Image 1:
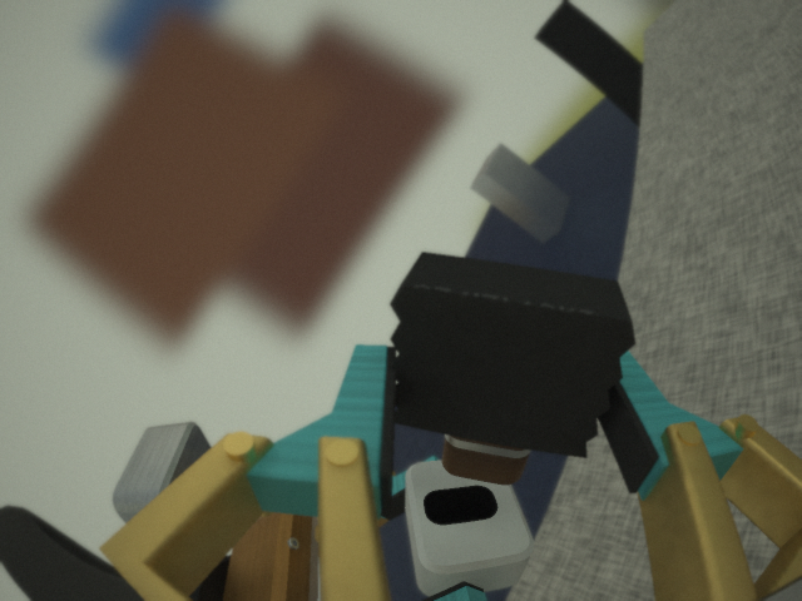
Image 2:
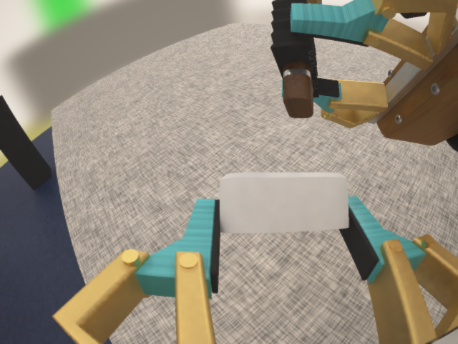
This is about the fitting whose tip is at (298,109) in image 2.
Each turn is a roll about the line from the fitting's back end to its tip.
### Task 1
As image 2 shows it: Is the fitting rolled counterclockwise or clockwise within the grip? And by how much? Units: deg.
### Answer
16 degrees counterclockwise
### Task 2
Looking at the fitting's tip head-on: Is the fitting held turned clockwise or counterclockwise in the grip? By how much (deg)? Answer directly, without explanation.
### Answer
16 degrees counterclockwise
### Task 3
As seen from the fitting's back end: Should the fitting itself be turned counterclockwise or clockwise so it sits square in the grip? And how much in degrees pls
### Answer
16 degrees counterclockwise
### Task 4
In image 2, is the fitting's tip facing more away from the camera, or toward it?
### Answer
toward
